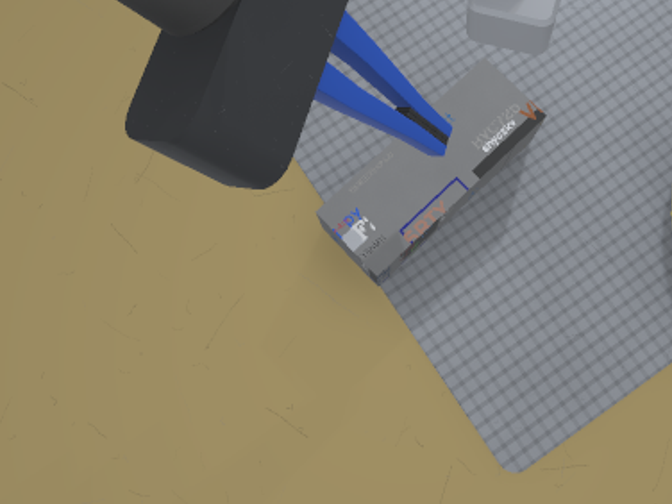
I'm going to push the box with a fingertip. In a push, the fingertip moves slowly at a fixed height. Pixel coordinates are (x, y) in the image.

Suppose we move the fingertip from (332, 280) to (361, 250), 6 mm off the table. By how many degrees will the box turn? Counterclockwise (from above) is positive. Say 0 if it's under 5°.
0
